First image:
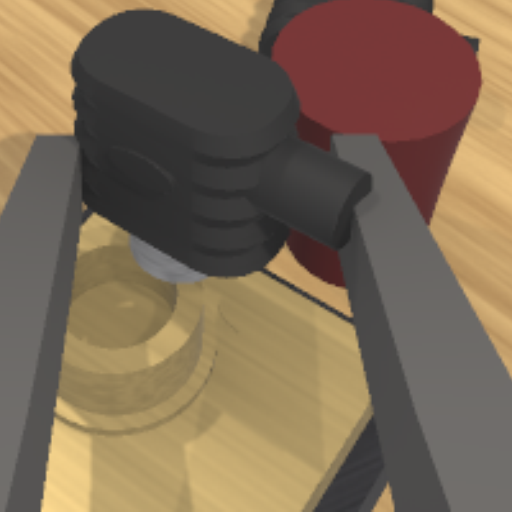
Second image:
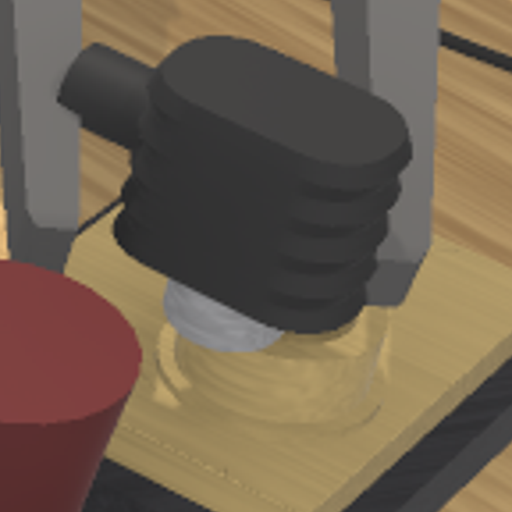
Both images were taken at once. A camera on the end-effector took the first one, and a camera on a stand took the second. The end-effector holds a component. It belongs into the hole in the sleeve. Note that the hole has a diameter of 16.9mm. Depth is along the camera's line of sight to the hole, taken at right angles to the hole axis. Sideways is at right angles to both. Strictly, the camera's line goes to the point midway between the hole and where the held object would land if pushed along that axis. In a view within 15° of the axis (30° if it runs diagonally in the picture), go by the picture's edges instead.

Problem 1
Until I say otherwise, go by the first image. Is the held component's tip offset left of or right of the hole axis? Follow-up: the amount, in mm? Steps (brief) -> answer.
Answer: Tip at [181, 242], hole at [116, 294]
Gap along the axis ≈ 2.0 mm
Pushed straight in, it lands at [181, 251]
Its miss has a component of 66.3 px right
Scale that way ≈ 7.1 px/mm
Offset = 66.3 / 7.1 = 9.3 mm
Answer: 9.3 mm right
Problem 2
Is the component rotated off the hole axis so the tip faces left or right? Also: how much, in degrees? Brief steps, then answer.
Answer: Tip at [181, 242]
30 mm back along its center line: [183, 82]
If it were straight, that would be at [181, 90]
The difference has a component of 1.5 px right
At about 7.81 px/mm, that's 1.5 / 7.81 = 0.2 mm
Its tail end leans asin(0.2 / 30) = 0° that way
Answer: 0°
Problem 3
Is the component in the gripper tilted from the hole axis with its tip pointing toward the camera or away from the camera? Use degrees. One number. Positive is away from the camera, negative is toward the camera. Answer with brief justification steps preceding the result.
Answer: If it were straight, the component would be seen about 38° from end-on
It's seen about 41° from end-on
Its tail end leans 41 - 38 = 3° away from the camera, so its tip points toward the camera
Answer: -3
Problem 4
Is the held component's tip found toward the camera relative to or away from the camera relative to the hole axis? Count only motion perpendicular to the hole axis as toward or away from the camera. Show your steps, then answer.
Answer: The first image: tip at [181, 242], hole at [116, 294]
The second image: tip at [223, 316], hole at [288, 302]
Let g be the gap along the axis, d the offset away from the first image's camera, and s the offset to the right in the first image
s ≈ 9.3 mm
In the first image it looks 6.3 mm out along the axis: 0.59 g + 0.81 d - 0.04 s = 6.3
In the second image it looks -3.4 mm out along the axis: 0.83 g - 0.53 d - 0.16 s = -3.4
Solving: g = 2.0 mm, d = 6.8 mm
Answer: away
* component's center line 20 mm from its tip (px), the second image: [259, 184]
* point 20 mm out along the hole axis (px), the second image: [326, 168]
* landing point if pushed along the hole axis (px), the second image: [219, 329]
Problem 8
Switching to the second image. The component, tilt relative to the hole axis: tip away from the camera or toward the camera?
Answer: away
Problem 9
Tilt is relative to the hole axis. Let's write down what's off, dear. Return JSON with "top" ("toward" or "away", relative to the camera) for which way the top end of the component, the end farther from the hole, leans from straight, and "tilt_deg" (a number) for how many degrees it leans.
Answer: {"top": "toward", "tilt_deg": 3}
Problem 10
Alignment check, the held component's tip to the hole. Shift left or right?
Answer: right
